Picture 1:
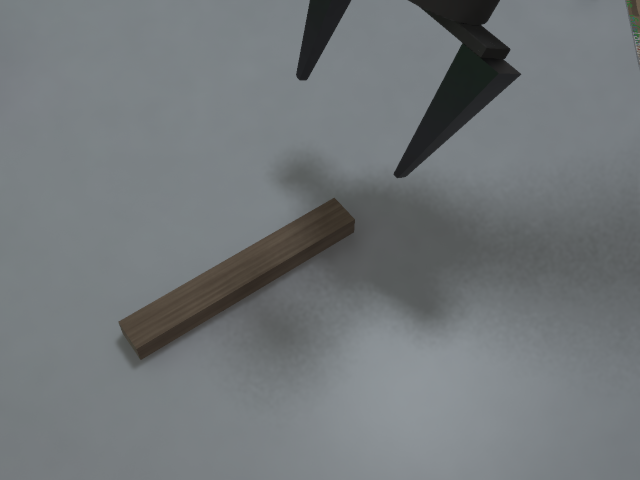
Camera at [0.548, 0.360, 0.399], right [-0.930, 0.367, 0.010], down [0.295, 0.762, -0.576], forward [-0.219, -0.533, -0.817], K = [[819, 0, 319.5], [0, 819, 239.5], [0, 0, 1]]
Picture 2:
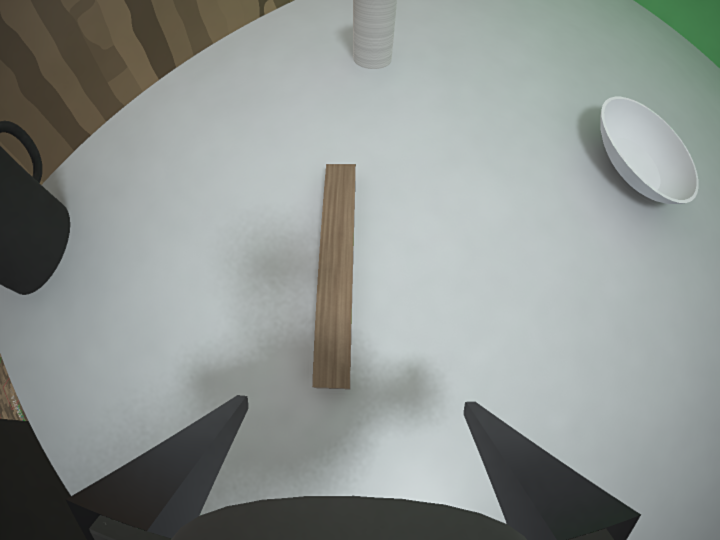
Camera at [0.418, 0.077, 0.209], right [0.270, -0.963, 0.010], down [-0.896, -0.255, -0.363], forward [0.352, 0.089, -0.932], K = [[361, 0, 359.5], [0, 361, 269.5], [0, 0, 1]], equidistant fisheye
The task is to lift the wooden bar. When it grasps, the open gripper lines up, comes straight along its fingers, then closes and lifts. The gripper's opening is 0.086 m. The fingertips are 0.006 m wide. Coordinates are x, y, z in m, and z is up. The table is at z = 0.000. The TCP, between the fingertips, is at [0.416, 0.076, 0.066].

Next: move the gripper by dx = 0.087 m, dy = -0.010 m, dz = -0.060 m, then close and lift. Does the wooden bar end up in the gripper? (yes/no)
no
